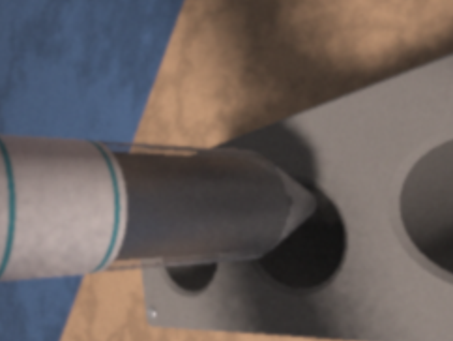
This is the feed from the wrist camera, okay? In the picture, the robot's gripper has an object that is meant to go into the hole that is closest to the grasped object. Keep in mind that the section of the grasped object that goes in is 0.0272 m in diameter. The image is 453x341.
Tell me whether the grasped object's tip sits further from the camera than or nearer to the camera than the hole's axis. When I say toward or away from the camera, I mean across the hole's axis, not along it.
nearer

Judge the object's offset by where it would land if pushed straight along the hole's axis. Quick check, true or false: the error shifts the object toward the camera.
True

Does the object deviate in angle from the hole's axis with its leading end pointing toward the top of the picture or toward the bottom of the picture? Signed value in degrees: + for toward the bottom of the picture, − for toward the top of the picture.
-1

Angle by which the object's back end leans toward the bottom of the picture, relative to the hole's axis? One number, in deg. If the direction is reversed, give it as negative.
+1
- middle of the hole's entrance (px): x=288, y=234
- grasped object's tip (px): x=304, y=203
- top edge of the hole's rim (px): x=285, y=180
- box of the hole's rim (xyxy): [245, 180, 341, 289]
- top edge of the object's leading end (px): x=303, y=191
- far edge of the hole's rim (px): x=245, y=233
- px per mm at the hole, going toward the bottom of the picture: 3.6
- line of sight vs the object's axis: 36 deg
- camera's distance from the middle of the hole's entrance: 14.8 cm
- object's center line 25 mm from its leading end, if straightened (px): x=239, y=203
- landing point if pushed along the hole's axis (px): x=305, y=203
